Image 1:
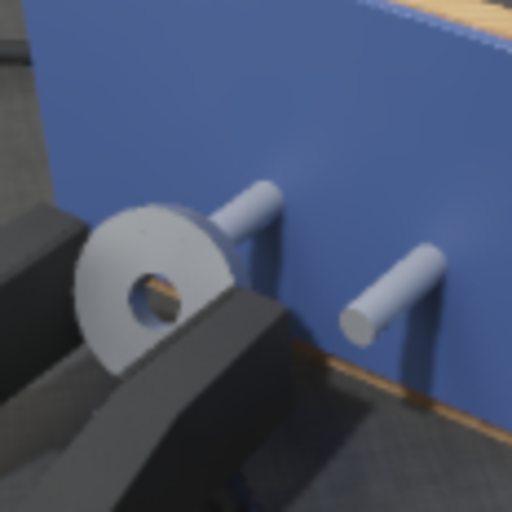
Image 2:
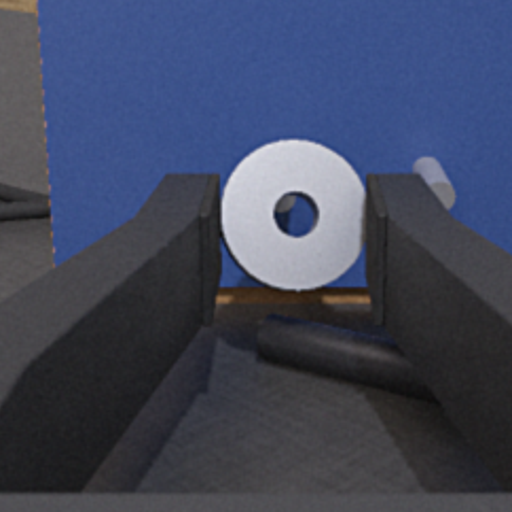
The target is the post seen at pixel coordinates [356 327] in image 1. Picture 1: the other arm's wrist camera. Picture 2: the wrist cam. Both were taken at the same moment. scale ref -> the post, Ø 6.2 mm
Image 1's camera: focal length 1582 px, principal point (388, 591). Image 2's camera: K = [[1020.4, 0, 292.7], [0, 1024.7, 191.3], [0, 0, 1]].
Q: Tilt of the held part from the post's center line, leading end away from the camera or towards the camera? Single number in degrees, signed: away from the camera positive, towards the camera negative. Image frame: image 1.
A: +26
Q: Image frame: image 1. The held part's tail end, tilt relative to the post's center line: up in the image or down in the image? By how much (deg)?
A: Up, 8°
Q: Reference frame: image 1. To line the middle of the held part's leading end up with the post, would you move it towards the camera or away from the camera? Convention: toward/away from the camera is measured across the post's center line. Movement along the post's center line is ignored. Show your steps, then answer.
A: Image 1: leading end at (172, 296), post at (356, 327)
Image 2: leading end at (290, 218), post at (439, 196)
Let g be the gap along the axis, d the offset away from image 1's camera, and s the offset downward in image 1
s ≈ -20.6 mm
In image 1 it looks 18.2 mm out along the axis: 0.76 g + 0.65 d + 0.04 s = 18.2
In image 2 it looks -26.7 mm across the axis (right is positive): -0.93 d + 0.37 s = -26.7
Solving: g = 7.5 mm, d = 20.5 mm
So: Towards
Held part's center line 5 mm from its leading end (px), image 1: (156, 301)
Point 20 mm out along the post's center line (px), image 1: (274, 398)
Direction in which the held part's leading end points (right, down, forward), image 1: [0.35, -0.32, 0.88]
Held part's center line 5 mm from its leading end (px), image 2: (295, 214)
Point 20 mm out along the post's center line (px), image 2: (455, 228)
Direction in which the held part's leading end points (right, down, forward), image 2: [-0.18, 0.16, 0.97]
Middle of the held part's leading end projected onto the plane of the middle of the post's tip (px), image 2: (291, 206)
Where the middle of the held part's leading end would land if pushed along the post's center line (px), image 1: (203, 272)
